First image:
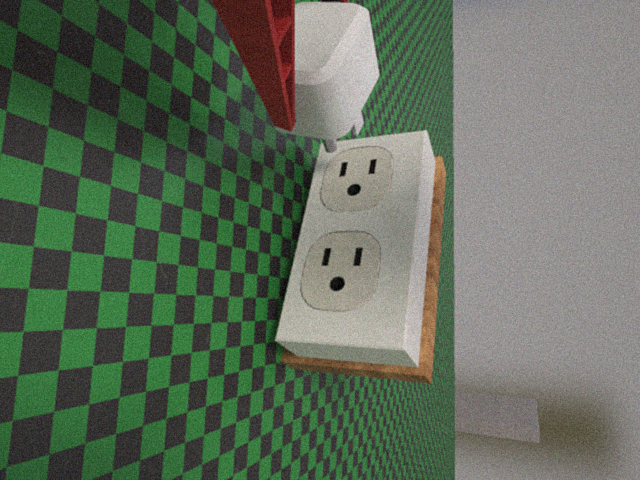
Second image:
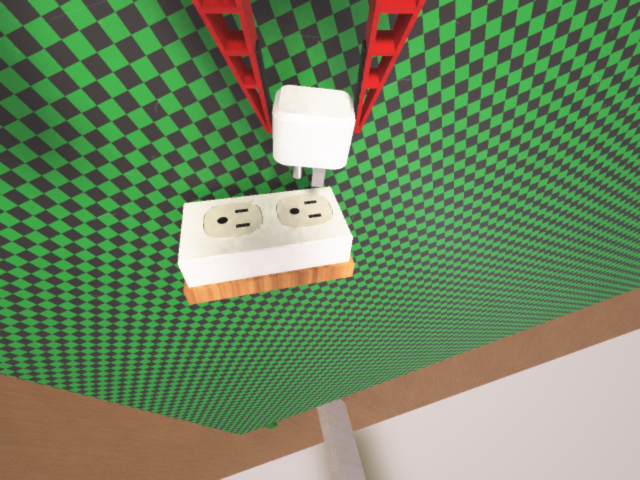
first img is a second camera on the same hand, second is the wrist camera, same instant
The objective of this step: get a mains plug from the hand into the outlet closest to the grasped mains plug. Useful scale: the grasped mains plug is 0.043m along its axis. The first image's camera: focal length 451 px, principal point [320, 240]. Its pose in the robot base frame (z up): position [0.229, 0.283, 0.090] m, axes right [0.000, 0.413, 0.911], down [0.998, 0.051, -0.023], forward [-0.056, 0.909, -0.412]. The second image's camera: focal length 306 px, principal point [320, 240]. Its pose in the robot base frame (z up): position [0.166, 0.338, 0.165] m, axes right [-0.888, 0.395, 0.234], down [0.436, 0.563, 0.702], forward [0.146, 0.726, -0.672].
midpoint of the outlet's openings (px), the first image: [356, 178]
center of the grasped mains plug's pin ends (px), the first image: [338, 137]
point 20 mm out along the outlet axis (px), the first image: [339, 146]
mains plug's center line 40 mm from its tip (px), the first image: [309, 43]
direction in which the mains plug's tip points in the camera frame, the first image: [0.24, 0.52, 0.82]
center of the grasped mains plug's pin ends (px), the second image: [307, 177]
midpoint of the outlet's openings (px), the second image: [304, 209]
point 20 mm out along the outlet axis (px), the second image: [304, 181]
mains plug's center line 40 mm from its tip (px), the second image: [314, 107]
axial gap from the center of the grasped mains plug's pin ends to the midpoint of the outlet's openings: 23 mm
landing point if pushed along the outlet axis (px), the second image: [307, 209]
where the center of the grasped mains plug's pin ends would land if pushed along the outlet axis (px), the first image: [356, 173]

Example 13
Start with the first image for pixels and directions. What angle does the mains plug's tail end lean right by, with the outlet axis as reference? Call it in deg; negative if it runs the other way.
7

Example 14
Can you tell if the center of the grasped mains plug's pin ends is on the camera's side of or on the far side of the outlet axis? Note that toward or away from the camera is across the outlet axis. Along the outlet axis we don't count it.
far side

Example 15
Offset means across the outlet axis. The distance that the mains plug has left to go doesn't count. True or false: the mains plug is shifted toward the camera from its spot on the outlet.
False

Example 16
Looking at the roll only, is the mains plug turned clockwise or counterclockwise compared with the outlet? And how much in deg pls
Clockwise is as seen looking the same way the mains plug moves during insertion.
clockwise, 14°

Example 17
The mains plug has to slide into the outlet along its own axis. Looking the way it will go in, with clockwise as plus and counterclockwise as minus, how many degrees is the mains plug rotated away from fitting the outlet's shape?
+14°
